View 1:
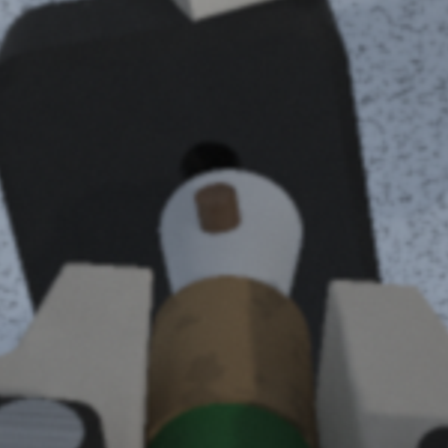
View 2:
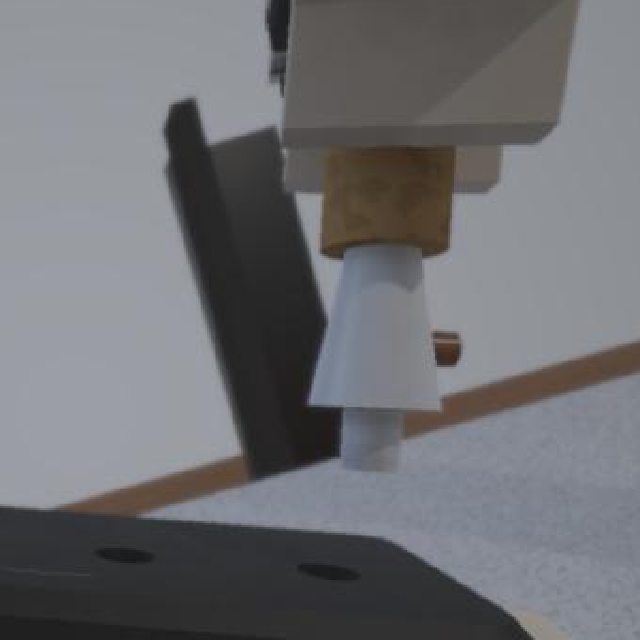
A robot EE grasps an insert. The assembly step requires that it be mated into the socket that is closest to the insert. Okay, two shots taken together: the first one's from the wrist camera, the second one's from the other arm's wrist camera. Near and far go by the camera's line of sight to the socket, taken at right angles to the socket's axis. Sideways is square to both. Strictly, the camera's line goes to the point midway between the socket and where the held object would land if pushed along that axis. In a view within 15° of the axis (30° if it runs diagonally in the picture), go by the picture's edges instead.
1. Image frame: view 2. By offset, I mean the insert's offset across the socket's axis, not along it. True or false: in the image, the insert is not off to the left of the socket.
True
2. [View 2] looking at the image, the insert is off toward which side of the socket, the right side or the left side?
the right side
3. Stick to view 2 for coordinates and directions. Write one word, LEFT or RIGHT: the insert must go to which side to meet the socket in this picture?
LEFT
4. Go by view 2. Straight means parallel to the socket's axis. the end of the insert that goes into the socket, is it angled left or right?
right
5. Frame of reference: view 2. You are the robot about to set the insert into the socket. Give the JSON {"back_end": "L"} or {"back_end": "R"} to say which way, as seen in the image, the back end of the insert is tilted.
{"back_end": "L"}
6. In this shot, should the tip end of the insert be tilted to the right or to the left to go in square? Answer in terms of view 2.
It should be tilted to the left.
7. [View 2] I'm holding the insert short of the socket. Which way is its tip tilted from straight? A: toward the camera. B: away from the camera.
A
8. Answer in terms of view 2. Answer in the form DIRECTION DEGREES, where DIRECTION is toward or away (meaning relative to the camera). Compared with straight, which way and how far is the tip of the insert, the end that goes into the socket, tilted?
toward 2
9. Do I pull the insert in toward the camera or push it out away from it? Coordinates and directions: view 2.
Push it out away from the camera, 1 mm.
